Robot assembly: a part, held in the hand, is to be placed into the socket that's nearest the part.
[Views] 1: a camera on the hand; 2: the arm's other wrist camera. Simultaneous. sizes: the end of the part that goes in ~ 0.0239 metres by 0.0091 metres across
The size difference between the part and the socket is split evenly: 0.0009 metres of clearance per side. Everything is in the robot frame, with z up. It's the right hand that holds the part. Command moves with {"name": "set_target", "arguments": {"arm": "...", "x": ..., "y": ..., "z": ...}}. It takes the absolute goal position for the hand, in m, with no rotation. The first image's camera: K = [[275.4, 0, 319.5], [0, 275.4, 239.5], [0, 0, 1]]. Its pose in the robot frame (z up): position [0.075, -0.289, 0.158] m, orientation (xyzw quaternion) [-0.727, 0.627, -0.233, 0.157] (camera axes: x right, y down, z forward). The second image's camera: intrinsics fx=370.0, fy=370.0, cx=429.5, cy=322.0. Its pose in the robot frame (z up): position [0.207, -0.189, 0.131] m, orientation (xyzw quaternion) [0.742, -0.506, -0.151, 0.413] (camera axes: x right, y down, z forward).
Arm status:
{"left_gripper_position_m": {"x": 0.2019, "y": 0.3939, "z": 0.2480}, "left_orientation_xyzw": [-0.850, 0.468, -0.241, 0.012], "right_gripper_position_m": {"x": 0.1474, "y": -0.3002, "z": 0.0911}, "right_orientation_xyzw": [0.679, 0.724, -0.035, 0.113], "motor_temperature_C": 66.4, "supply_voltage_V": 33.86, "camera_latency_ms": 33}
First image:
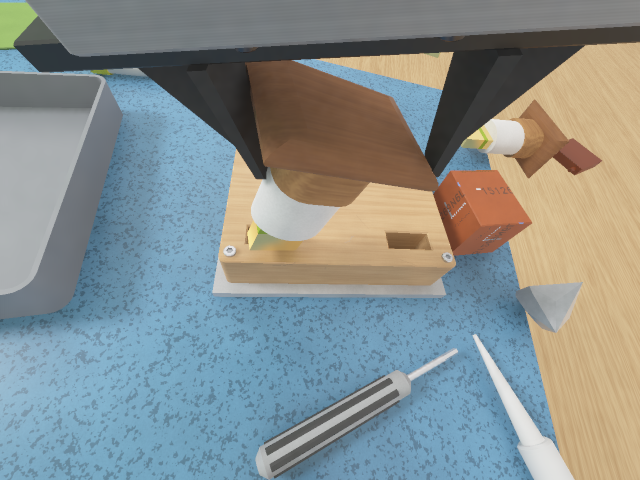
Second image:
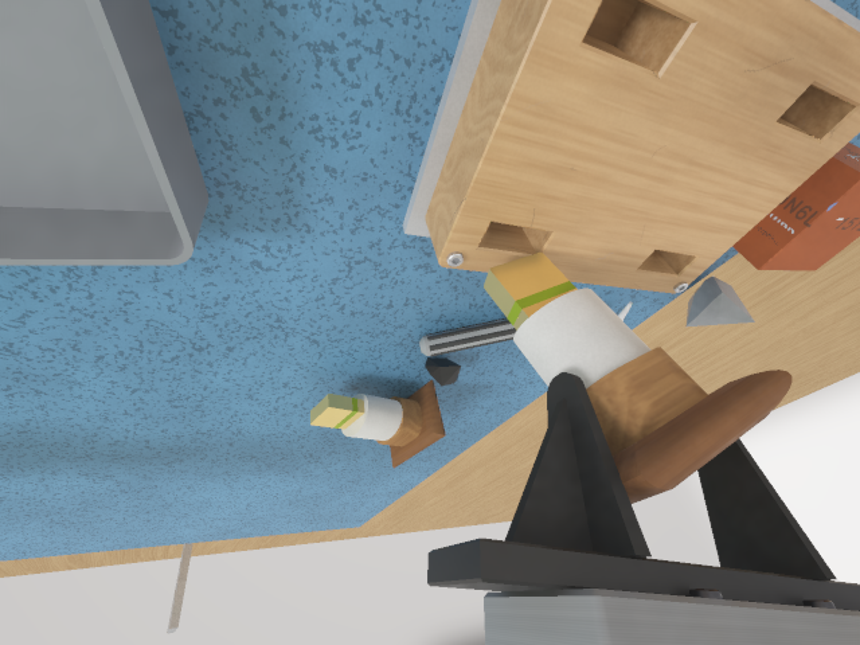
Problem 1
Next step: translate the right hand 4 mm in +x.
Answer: {"name": "set_target", "arguments": {"arm": "right", "x": 0.1514, "y": -0.3002, "z": 0.0911}}
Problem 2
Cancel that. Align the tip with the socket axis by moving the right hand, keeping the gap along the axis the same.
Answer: {"name": "set_target", "arguments": {"arm": "right", "x": 0.1554, "y": -0.2987, "z": 0.0911}}
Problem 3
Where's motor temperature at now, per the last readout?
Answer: 66.4 C
